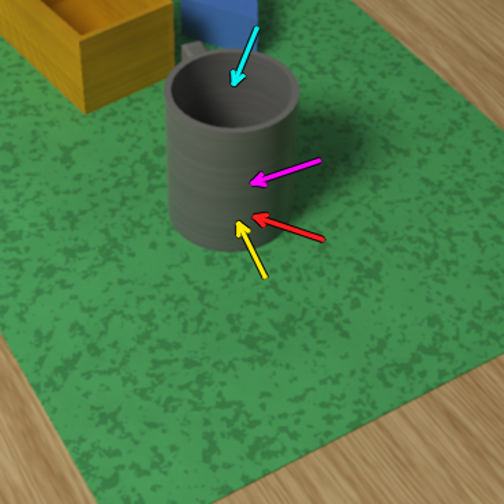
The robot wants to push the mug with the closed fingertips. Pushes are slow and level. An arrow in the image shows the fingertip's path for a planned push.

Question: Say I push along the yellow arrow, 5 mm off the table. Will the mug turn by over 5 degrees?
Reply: No.
